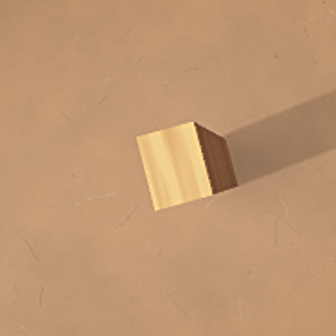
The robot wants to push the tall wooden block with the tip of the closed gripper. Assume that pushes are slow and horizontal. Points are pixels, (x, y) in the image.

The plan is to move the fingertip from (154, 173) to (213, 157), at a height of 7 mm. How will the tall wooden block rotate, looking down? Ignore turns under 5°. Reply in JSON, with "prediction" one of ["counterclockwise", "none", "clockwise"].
{"prediction": "clockwise"}
